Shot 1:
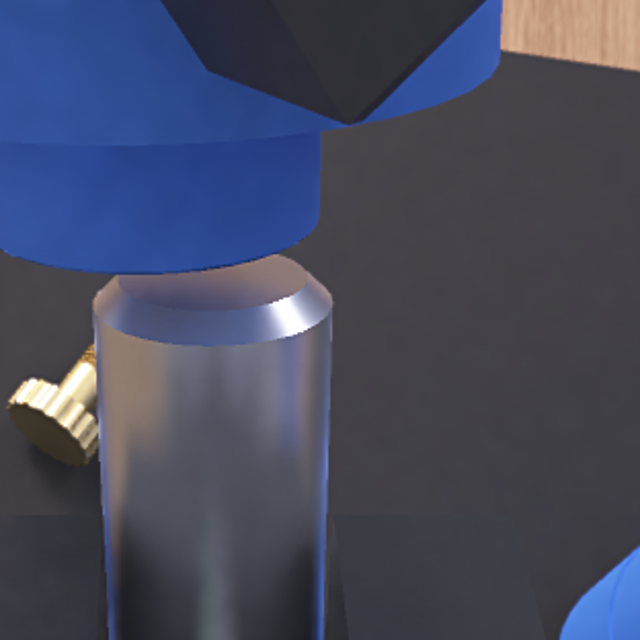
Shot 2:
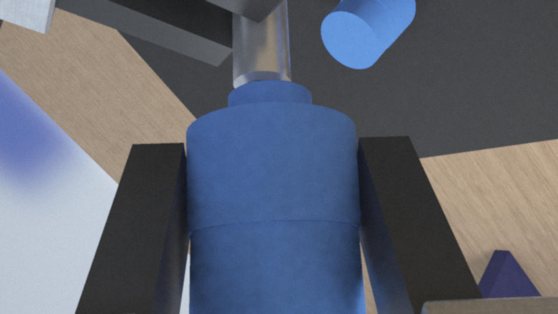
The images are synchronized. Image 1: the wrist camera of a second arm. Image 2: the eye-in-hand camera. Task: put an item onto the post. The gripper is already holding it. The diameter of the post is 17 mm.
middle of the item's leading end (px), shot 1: [148, 219]
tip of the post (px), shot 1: [212, 276]
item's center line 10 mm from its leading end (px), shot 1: [144, 71]
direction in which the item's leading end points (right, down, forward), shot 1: [0.02, 0.87, 0.49]
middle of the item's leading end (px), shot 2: [269, 97]
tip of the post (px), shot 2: [262, 90]
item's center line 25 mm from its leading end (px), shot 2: [272, 184]
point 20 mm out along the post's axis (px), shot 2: [264, 155]
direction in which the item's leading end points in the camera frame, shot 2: [-0.04, -0.96, 0.29]
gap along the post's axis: 4 mm
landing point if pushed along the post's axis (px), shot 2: [269, 83]
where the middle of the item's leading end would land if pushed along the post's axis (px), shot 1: [150, 278]

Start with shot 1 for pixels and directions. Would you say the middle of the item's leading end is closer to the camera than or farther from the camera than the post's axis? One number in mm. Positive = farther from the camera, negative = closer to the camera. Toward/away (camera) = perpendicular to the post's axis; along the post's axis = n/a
0
